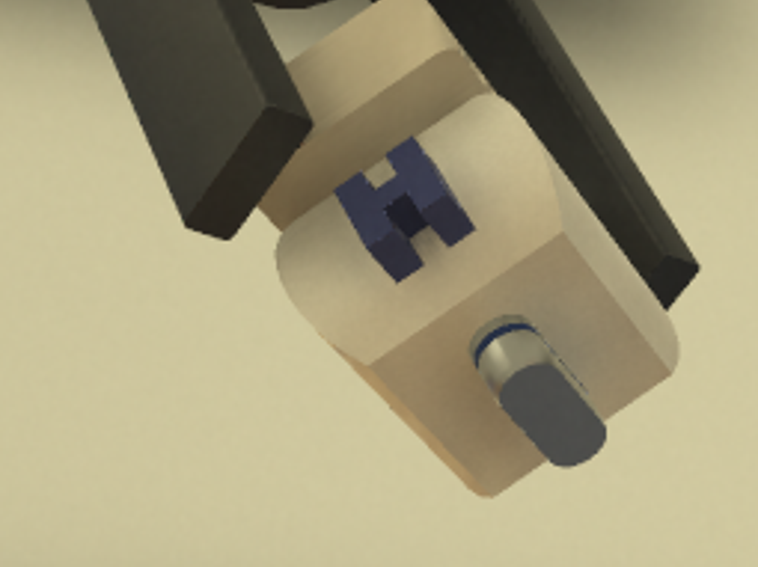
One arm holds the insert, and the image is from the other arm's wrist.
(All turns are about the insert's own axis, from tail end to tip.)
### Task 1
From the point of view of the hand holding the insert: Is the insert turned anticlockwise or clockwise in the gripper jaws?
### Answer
Anticlockwise
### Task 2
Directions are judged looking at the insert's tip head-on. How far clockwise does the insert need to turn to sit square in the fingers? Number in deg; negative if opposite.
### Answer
-25
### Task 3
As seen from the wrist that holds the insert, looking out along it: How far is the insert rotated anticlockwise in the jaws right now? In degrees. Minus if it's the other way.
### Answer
25
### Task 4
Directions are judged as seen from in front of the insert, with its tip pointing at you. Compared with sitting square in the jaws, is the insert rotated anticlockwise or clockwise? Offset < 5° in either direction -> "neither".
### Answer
Clockwise
